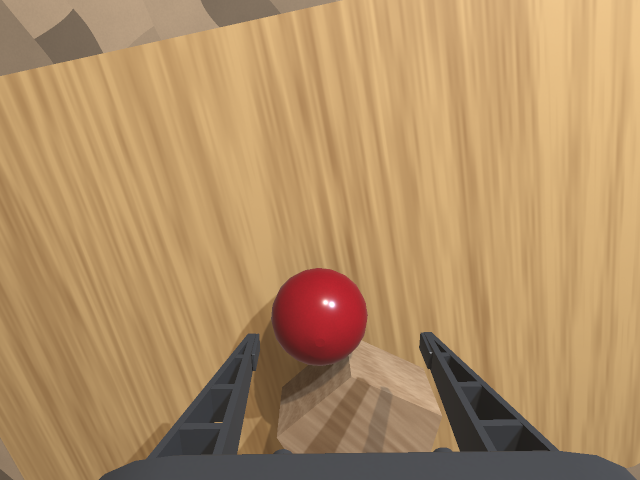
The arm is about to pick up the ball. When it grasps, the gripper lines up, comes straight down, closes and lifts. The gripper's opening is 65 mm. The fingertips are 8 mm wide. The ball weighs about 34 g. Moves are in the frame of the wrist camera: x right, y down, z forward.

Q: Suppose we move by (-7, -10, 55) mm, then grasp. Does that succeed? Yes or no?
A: Yes

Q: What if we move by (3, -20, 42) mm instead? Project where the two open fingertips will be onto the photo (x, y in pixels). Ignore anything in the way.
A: (277, 281) and (406, 280)

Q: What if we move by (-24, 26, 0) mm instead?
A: (201, 404) and (361, 402)
